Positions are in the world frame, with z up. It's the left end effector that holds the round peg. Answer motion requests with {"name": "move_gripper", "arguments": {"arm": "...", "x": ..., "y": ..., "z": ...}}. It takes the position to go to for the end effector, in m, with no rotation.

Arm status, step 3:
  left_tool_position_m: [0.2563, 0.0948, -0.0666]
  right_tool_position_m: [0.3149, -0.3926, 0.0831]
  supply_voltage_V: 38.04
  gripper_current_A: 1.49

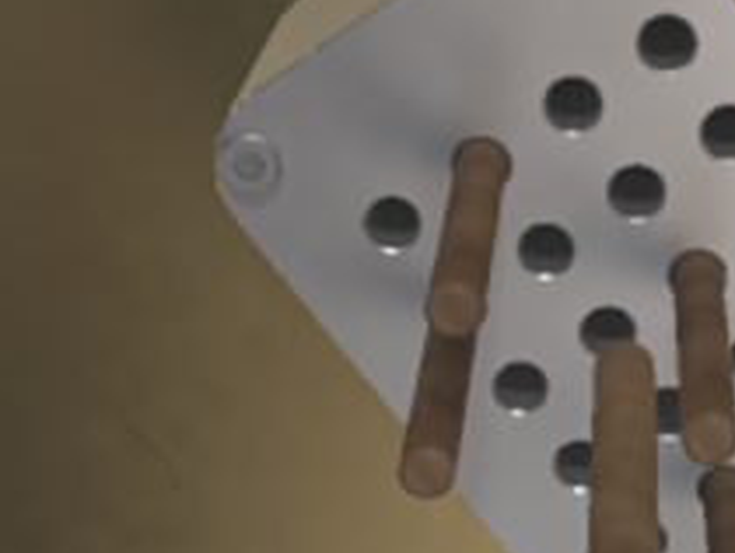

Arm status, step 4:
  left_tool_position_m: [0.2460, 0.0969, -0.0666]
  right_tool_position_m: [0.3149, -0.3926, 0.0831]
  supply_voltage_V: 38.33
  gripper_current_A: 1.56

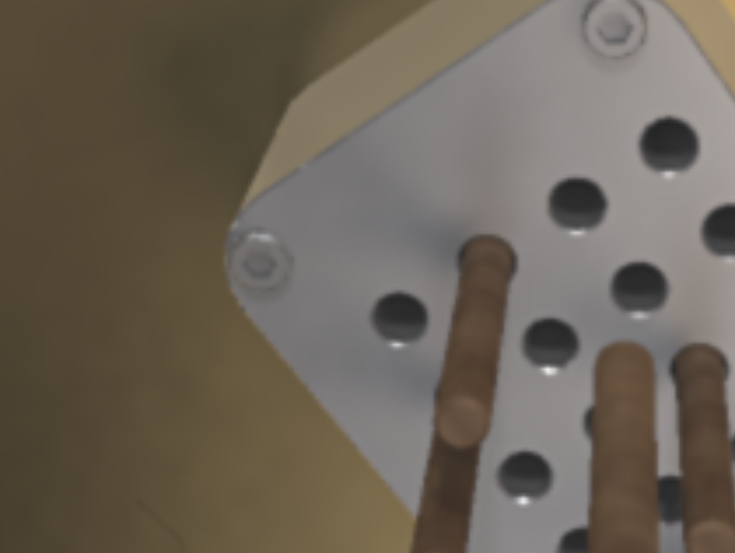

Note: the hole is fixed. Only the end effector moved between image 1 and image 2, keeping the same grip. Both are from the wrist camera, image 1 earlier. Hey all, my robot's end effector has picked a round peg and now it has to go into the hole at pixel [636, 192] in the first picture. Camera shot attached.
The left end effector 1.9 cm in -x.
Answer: {"name": "move_gripper", "arguments": {"arm": "left", "x": 0.2270, "y": 0.0969, "z": -0.0666}}
